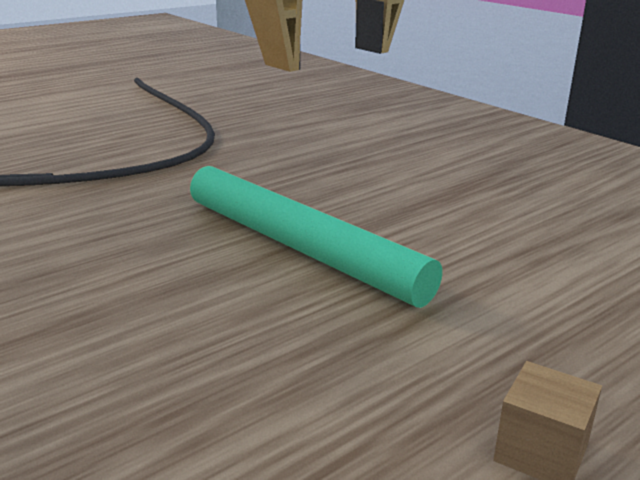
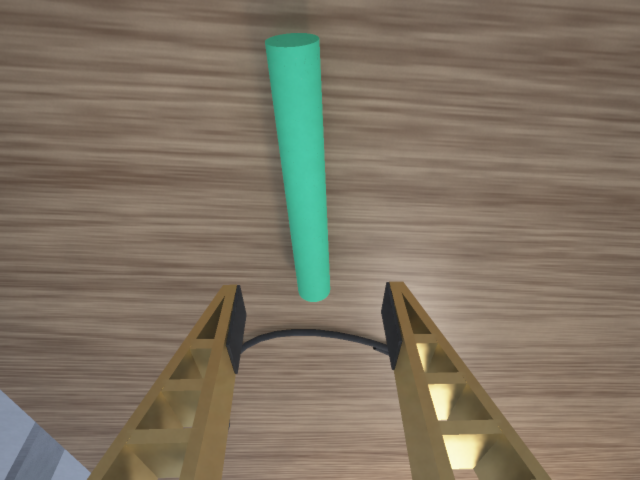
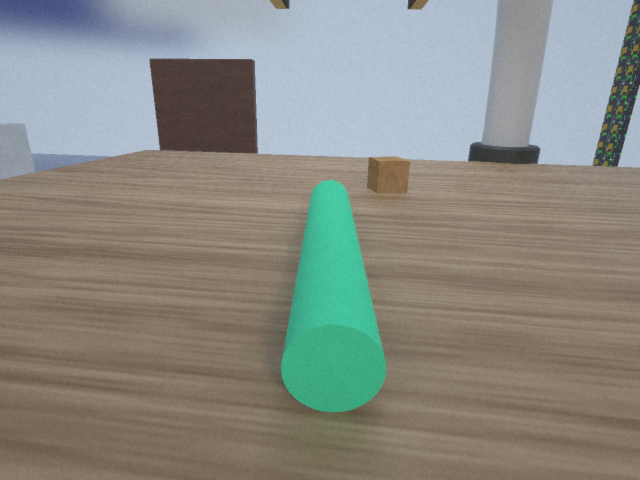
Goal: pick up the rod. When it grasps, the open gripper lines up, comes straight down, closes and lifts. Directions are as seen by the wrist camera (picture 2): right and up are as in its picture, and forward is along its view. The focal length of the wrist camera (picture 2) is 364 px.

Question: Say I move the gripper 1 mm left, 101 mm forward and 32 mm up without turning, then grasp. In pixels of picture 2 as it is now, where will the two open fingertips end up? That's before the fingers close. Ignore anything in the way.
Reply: (274, 223) and (354, 222)

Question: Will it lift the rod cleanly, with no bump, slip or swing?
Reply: Yes.
